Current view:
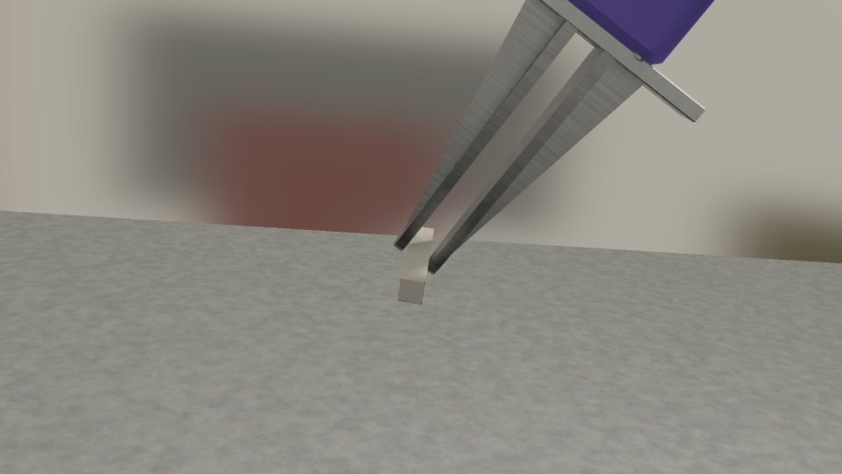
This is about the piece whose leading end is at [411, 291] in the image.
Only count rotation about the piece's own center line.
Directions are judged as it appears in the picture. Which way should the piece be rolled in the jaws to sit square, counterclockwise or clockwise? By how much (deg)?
Clockwise, 27.8 degrees
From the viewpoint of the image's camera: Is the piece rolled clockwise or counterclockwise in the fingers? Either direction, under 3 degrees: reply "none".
Counterclockwise
